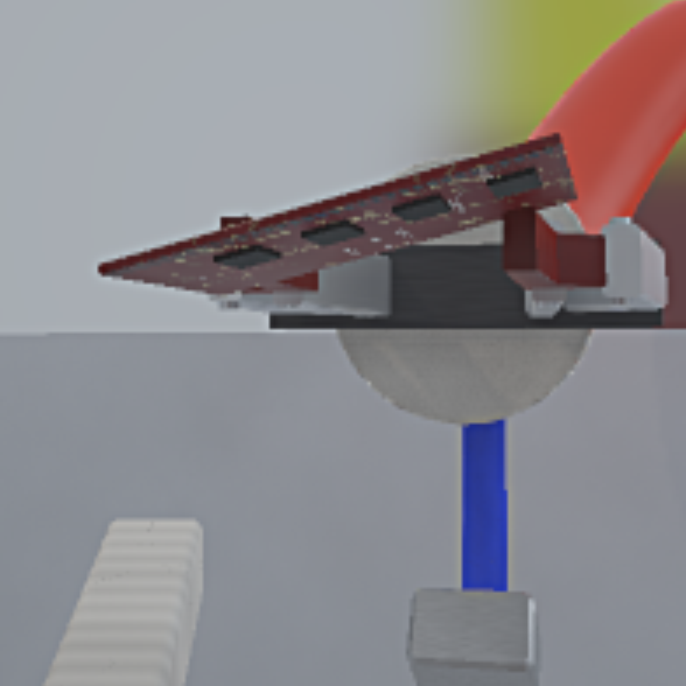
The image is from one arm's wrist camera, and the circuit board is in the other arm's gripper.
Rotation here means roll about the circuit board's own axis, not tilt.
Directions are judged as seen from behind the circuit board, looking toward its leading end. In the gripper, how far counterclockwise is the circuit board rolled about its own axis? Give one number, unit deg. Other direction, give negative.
-14
